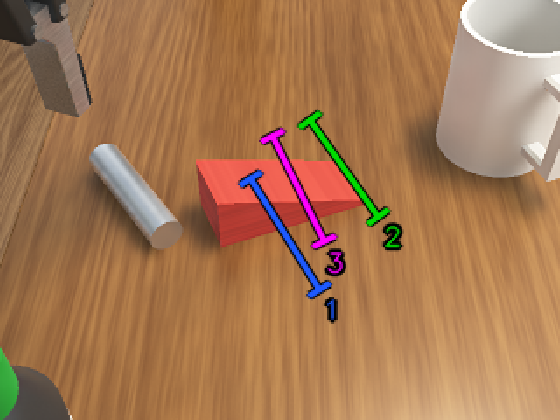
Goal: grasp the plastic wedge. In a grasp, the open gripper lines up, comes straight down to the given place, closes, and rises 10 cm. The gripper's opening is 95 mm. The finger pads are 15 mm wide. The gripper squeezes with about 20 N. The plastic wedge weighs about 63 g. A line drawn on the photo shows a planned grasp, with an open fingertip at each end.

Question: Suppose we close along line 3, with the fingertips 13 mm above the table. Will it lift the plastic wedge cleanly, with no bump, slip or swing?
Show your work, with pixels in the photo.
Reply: Open fingertips: (272, 136) and (324, 241)
Way in: clear.
The fingers overlap it by 6 mm from their tips.
Width at the pads: 38 mm
Once gripped, the pads press on it head-on.
Weight: about 63 g
Center of mass: (265, 195), 20 mm horizontally from the middle of where it's gripped
The pads can hold that.
Answer: Yes
